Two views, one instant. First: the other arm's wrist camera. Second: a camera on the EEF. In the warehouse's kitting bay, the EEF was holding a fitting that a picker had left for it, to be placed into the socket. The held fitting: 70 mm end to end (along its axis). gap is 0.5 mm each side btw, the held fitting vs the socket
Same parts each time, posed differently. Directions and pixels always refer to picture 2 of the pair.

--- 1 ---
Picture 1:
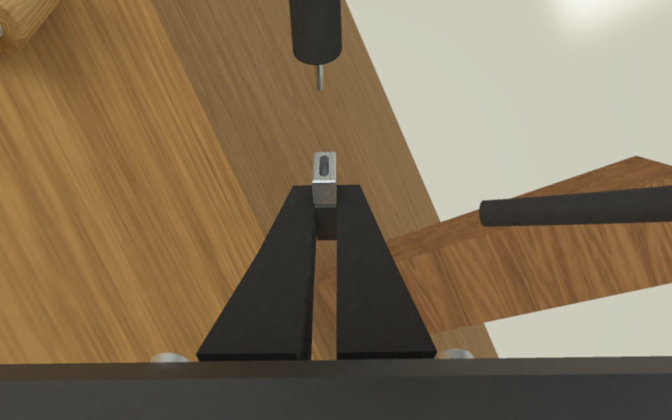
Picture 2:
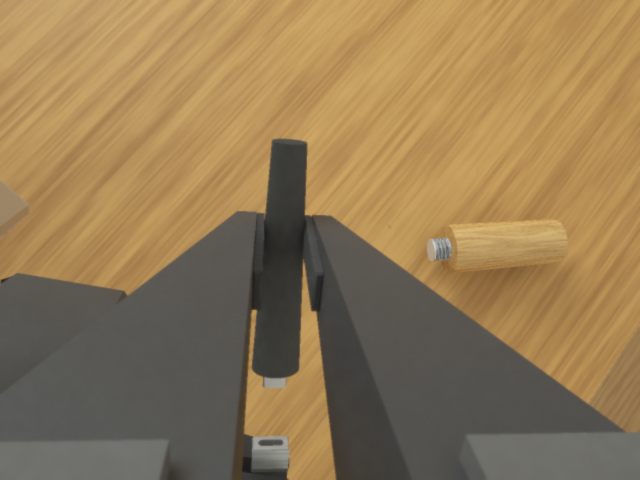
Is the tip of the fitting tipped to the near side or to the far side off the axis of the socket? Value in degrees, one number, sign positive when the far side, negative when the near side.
0.0
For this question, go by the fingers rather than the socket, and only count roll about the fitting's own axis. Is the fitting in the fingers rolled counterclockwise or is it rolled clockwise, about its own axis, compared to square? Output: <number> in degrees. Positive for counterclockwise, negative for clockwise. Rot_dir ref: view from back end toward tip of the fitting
0.0
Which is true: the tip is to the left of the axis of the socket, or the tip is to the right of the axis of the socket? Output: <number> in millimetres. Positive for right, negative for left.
0
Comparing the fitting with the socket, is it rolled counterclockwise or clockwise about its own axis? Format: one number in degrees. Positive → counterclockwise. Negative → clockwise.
0.0
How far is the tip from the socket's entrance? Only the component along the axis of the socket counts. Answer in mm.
22 mm

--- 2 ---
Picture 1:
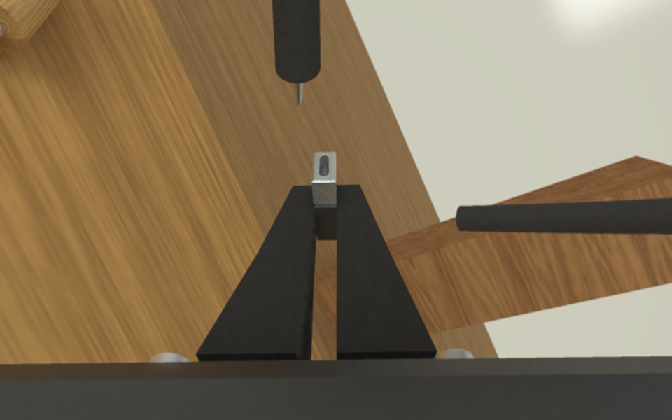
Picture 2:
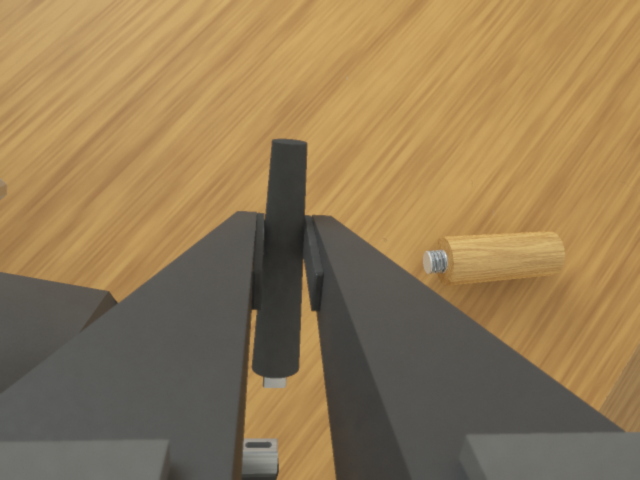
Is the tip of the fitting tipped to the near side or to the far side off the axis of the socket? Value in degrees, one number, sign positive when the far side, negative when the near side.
+3.8
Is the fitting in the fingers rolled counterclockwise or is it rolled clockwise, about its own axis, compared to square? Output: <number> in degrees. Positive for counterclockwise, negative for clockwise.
0.0
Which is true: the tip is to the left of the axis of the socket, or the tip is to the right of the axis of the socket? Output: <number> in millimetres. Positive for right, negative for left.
+3
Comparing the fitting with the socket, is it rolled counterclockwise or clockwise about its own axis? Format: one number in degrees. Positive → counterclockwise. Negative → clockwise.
0.0
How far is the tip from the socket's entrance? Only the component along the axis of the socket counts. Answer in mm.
17 mm

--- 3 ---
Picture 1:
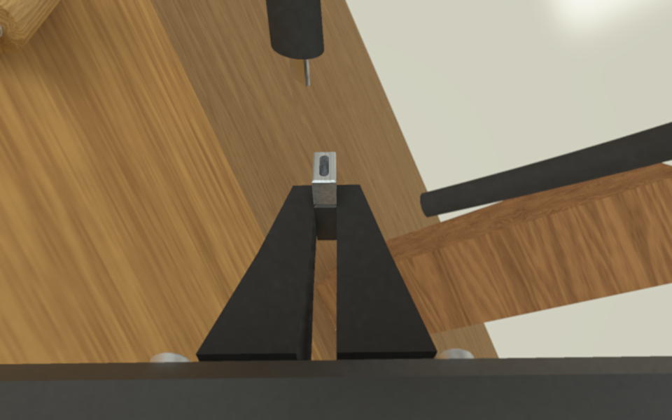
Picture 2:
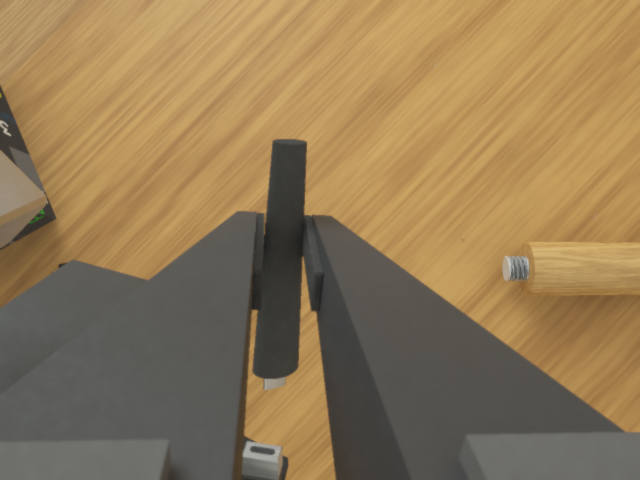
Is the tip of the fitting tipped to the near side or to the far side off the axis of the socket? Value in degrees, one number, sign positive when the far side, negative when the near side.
+0.4
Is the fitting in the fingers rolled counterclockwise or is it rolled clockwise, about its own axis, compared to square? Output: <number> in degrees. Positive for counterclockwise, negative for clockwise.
+18.8
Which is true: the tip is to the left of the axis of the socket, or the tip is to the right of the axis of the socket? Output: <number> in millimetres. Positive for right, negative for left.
+3
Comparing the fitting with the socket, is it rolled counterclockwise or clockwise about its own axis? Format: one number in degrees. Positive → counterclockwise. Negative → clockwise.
+32.8
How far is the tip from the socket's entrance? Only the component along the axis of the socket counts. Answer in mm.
21 mm

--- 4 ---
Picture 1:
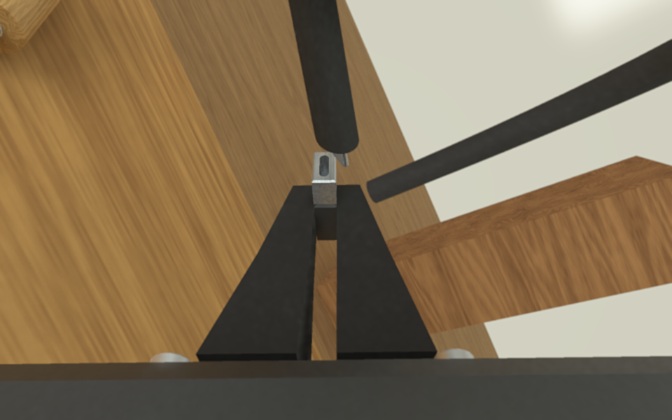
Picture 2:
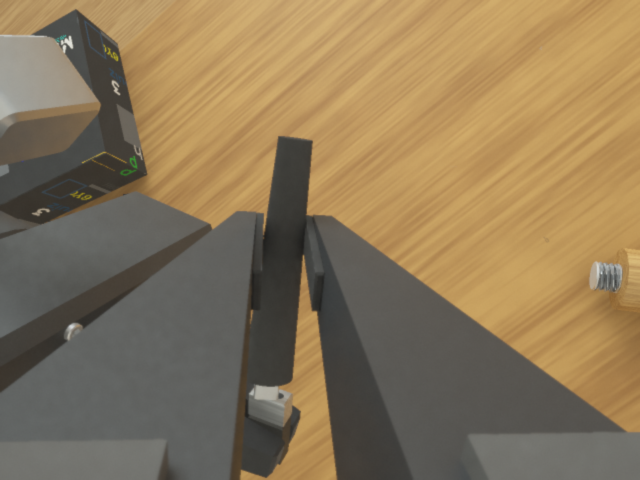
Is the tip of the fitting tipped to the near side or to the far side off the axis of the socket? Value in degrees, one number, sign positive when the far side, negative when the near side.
-6.8
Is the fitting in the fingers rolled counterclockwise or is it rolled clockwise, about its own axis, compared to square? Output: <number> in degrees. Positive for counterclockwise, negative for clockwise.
+0.2
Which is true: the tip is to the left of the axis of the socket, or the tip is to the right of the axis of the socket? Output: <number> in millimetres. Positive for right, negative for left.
-1
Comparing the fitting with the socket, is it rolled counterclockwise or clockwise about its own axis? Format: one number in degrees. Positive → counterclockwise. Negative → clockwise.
+27.3
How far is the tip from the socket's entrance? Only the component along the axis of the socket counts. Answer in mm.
2 mm

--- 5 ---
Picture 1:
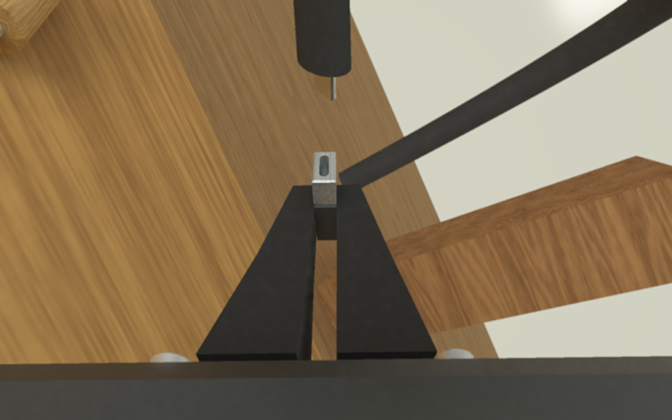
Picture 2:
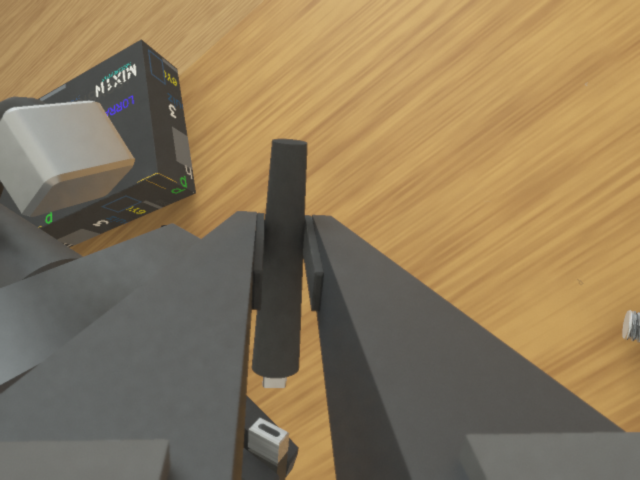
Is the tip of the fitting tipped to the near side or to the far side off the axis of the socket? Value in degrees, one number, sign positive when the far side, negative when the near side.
0.0
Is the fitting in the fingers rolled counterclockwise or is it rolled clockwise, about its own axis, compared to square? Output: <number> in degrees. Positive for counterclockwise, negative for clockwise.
0.0
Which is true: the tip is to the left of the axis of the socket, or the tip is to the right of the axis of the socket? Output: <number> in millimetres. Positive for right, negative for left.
+1
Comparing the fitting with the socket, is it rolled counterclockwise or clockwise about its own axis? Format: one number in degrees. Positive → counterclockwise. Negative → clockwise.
+34.7
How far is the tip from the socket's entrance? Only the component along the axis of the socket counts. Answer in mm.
18 mm

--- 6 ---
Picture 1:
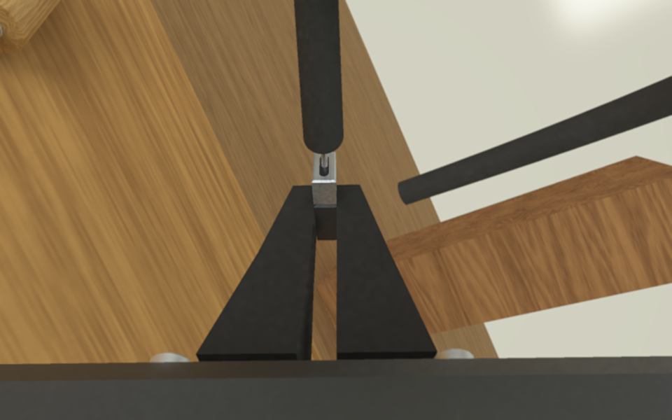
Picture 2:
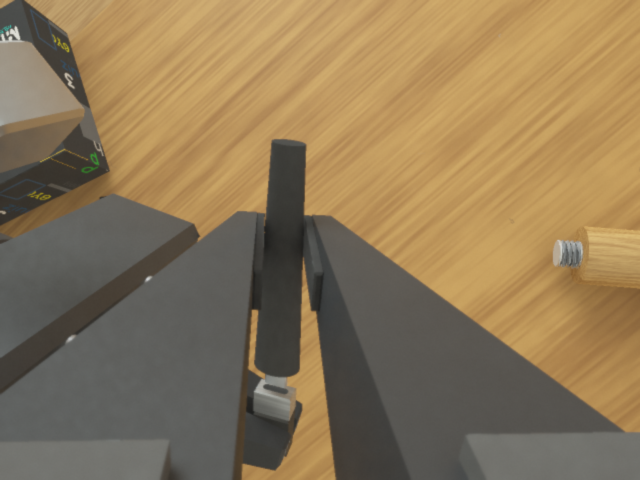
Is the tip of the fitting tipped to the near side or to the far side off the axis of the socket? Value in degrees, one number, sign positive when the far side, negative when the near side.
0.0
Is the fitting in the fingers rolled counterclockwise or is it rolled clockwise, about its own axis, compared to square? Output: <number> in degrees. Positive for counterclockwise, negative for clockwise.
-21.4
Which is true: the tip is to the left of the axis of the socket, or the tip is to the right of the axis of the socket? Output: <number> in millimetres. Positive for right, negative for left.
0
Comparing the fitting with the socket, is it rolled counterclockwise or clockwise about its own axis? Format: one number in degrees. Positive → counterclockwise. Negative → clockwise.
0.0
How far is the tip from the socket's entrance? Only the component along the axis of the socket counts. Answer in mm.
2 mm
